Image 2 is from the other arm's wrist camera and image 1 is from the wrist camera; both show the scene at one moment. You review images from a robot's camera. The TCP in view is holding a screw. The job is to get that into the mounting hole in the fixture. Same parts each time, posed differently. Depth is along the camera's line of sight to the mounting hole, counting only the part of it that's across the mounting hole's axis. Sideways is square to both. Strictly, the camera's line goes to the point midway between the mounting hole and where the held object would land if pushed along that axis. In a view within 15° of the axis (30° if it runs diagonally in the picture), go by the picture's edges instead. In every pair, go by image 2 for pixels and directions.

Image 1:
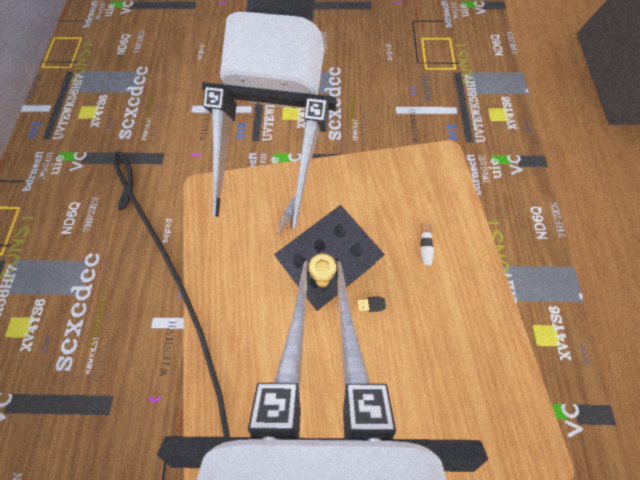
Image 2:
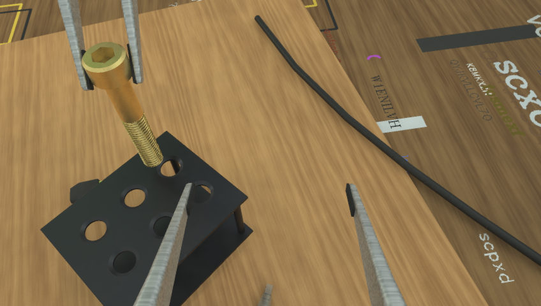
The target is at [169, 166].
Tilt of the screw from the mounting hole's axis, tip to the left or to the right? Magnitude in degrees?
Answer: 0°

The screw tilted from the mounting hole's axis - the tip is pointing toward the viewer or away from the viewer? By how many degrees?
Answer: 0°

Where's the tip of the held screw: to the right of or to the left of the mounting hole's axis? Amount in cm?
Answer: 0.68 cm left

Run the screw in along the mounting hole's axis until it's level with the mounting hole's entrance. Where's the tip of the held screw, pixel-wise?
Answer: [157, 167]

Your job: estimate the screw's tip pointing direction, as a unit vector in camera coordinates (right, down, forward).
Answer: [0.03, 0.57, 0.82]

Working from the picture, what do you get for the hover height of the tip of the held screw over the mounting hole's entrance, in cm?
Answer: 0.97

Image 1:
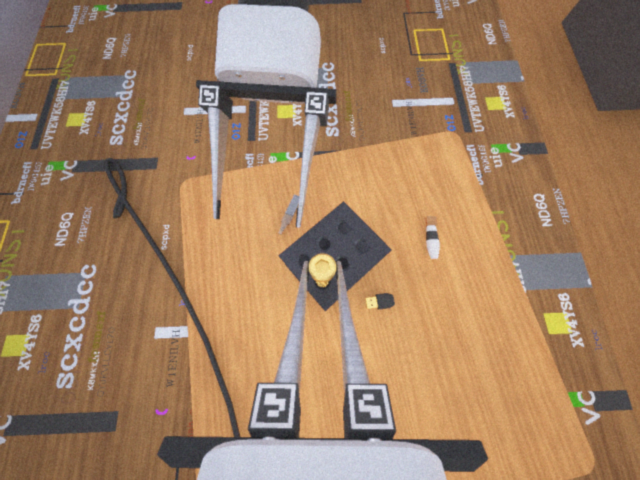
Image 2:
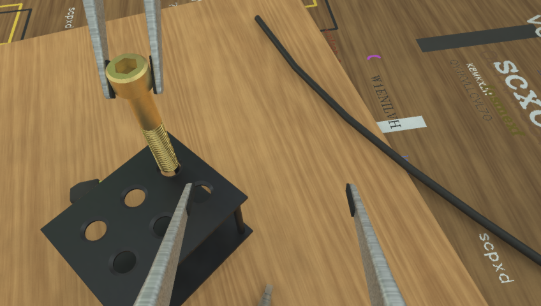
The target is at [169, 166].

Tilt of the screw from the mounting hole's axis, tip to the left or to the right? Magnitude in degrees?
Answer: 0°

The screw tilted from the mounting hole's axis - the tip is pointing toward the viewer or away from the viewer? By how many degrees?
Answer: 0°

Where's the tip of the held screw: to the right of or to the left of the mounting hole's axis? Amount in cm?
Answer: 0.00 cm

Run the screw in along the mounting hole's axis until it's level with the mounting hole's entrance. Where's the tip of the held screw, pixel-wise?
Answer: [169, 166]

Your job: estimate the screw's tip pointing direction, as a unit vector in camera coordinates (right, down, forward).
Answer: [0.03, 0.57, 0.82]

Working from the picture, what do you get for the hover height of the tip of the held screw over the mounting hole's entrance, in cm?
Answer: 0.25

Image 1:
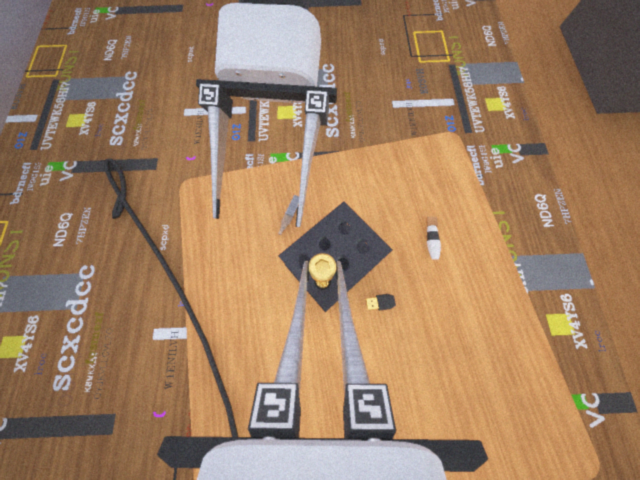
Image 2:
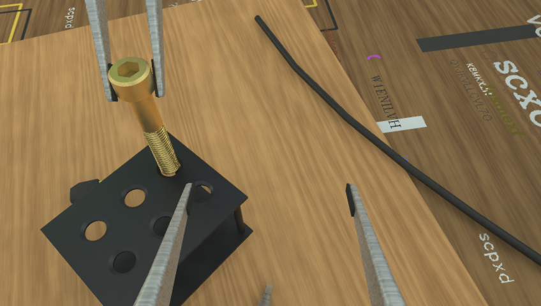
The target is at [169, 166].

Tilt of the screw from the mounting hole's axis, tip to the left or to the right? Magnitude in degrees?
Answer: 0°

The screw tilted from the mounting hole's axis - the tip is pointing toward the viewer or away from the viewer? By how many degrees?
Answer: 0°

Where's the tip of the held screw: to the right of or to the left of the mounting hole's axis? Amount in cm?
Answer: 0.00 cm

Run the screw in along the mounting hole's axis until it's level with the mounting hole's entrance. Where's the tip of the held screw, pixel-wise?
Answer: [169, 166]

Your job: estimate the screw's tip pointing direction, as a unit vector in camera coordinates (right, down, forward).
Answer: [0.03, 0.57, 0.82]

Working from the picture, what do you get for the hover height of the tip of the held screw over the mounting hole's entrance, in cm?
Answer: 0.02

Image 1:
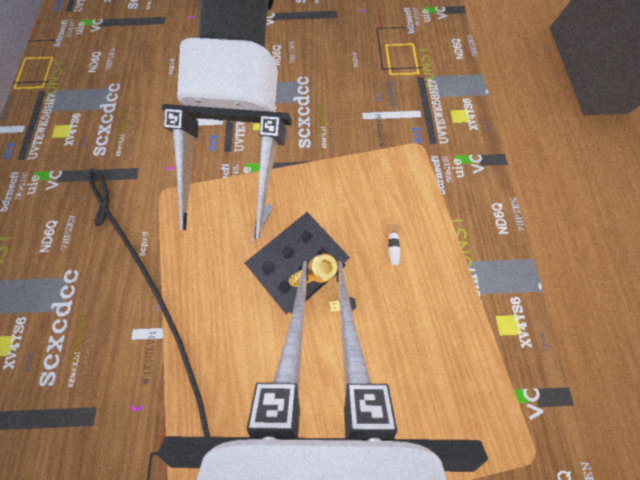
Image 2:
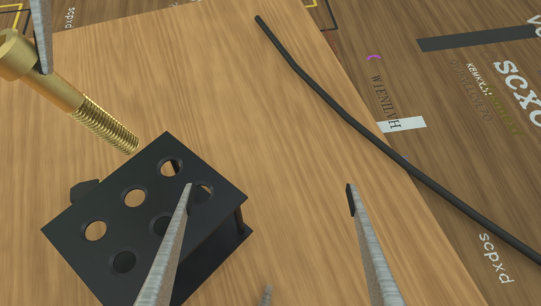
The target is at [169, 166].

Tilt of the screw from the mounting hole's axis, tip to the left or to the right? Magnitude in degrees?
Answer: 19° right

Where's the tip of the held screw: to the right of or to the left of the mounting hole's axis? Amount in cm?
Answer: 1.42 cm left

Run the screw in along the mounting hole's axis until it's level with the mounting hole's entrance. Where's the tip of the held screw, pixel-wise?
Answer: [146, 173]

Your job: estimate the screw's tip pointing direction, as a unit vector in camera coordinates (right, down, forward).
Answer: [0.38, 0.48, 0.79]

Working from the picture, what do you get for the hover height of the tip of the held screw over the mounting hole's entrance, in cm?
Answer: 2.84

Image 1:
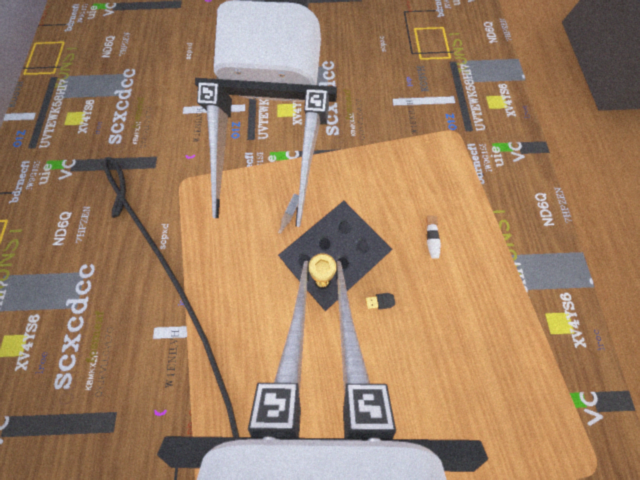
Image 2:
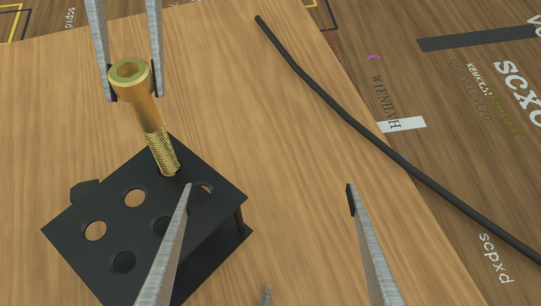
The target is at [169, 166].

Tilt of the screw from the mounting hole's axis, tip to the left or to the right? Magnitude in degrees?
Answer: 0°

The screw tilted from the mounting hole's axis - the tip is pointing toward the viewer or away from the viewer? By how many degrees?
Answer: 0°

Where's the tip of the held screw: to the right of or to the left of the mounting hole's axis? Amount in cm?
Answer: 0.01 cm right

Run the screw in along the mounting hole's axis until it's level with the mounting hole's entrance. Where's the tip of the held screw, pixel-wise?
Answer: [169, 166]

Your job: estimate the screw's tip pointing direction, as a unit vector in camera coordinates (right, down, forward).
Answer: [0.03, 0.57, 0.82]

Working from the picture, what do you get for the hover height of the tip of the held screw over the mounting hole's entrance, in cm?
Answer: 0.01
